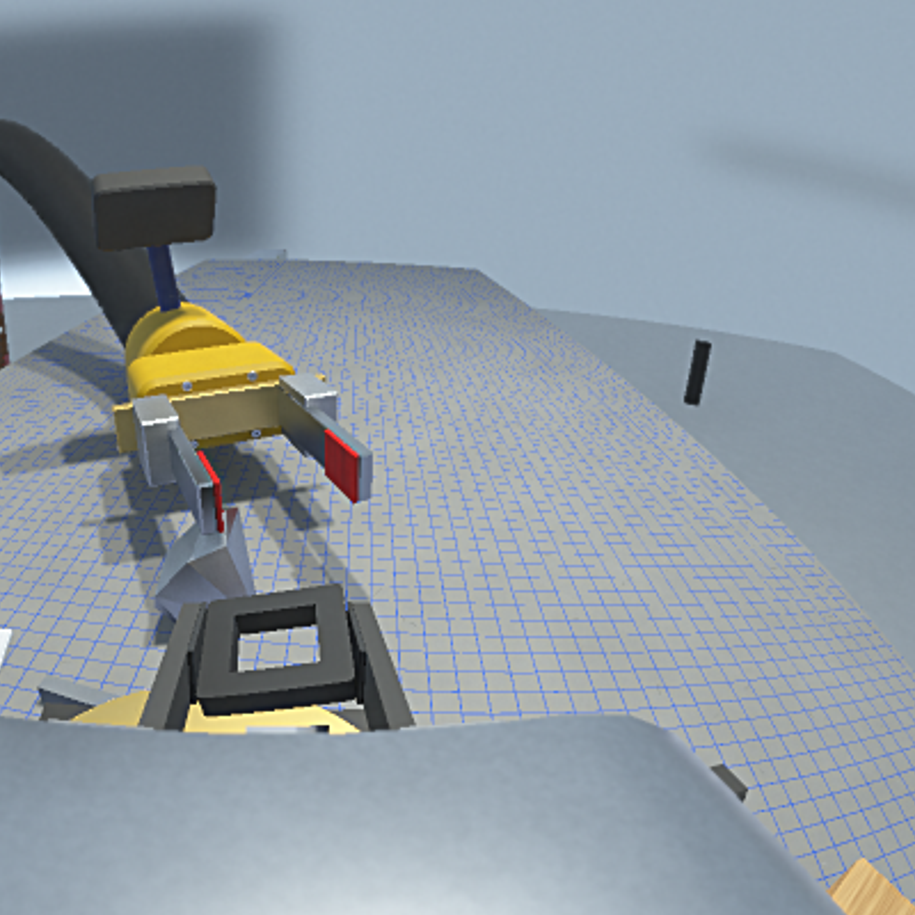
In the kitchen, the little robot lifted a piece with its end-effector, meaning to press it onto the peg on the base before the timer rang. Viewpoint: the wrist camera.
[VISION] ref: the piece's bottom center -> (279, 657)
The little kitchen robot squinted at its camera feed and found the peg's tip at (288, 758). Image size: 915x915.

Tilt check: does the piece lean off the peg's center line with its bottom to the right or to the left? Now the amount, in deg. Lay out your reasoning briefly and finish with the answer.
Bottom at (279, 657)
10 mm back along its center line: (269, 615)
If it were straight, that would be at (279, 613)
The difference has a component of 10.5 px to the left
At about 6.1 px/mm, that's 10.5 / 6.1 = 1.7 mm
Its top leans asin(1.7 / 10) = 10° that way, so its bottom points to the right
Final answer: right, 10°
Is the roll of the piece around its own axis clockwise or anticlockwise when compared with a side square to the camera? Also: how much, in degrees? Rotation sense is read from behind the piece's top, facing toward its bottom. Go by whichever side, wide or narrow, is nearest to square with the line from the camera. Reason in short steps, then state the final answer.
Across its bottom, its midline runs from (209, 665) to (351, 648)
Square to the camera, that would run from (209, 673) to (349, 640)
So it's rolled about 9° clockwise
Final answer: clockwise, 9°
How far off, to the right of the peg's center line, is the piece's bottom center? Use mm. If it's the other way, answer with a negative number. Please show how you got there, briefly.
Bottom at (279, 657), peg at (288, 758)
Gap along the axis ≈ 8.1 mm
Pushed straight on, it lands at (279, 689)
Its miss has a component of 10.2 px to the left
Scale that way ≈ 5.82 px/mm
Offset = 10.2 / 5.82 = 1.8 mm
Final answer: -1.8
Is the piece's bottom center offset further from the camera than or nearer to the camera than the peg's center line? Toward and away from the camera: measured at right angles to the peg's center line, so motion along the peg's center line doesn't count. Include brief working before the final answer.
Bottom at (279, 657), peg at (288, 758)
Gap along the axis ≈ 8.1 mm
Pushed straight on, it lands at (279, 689)
Its miss has a component of 68.2 px further from the camera
Scale that way ≈ 4.28 px/mm
Offset = 68.2 / 4.28 = 15.9 mm
Final answer: further
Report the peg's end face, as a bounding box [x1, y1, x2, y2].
[243, 725, 336, 793]
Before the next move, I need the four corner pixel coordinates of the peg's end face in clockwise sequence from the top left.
(245, 726), (329, 725), (336, 791), (243, 793)
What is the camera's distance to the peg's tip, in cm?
10.5 cm
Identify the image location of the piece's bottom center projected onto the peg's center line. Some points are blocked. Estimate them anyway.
(289, 727)
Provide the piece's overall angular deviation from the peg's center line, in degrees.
10°
